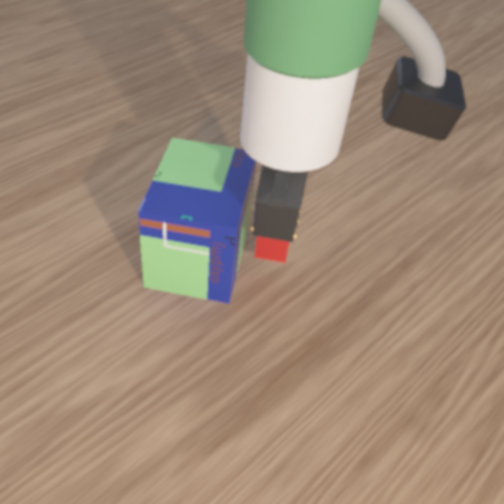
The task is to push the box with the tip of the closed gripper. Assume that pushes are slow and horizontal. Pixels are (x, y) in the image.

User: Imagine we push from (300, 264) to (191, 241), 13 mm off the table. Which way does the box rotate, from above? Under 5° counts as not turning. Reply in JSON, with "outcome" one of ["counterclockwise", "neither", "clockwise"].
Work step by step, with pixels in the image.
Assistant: In the image, it goes mostly left.
The center of mass is at (200, 219). Projected to the push's height, it's at (199, 243).
The push's line passes through the center of mass.
Pushing left, through the center of mass, slides it with almost no turn.
Answer: {"outcome": "neither"}
